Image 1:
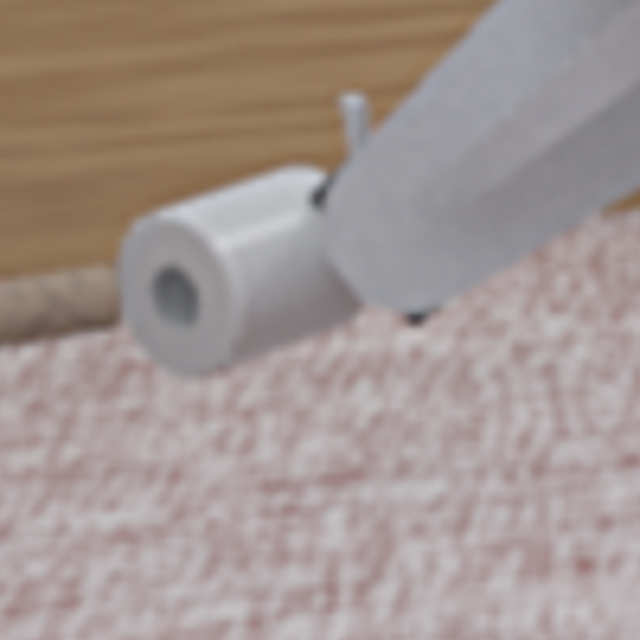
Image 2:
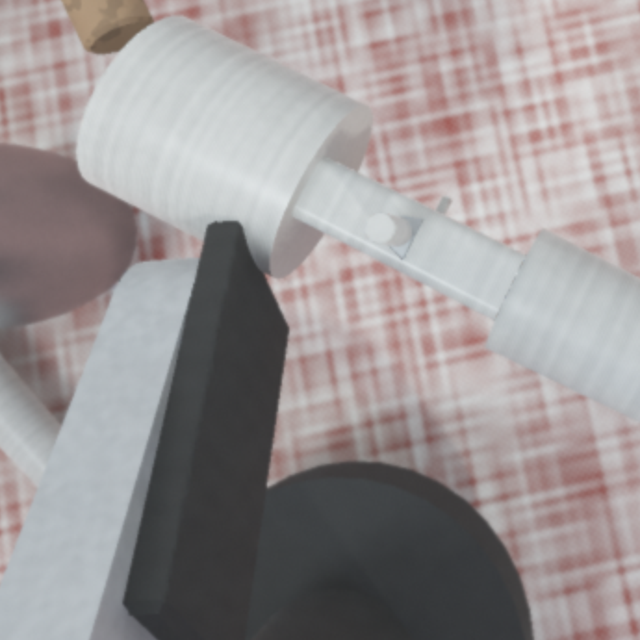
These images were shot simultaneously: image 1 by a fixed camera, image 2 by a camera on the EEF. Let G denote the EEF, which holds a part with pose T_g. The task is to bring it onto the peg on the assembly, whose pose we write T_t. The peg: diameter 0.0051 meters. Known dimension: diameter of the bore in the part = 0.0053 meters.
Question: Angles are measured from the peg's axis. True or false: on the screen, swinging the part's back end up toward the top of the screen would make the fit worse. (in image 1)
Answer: True

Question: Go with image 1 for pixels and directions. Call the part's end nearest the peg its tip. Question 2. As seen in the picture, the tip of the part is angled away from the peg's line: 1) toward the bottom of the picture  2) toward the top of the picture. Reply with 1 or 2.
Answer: 1

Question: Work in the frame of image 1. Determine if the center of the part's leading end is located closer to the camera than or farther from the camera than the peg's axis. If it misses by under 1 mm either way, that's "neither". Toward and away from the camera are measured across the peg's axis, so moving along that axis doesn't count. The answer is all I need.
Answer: neither

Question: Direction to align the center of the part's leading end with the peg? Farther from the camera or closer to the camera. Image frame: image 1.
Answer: Farther

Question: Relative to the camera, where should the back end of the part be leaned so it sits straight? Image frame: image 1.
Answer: Toward the camera

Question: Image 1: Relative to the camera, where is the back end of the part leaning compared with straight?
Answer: Away from the camera
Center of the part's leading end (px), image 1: [175, 298]
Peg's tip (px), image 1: [117, 296]
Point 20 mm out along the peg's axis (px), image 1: [370, 253]
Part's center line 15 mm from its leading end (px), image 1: [310, 251]
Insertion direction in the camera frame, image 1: [-0.95, 0.14, -0.27]
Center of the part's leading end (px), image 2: [138, 98]
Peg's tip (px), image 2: [121, 38]
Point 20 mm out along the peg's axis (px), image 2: [243, 287]
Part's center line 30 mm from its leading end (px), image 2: [514, 286]
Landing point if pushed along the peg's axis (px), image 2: [113, 46]
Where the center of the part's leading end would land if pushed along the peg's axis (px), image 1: [120, 307]

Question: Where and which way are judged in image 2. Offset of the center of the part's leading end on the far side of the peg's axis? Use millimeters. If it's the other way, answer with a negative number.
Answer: 0.9

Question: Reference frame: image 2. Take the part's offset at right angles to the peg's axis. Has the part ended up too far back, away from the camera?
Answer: Yes
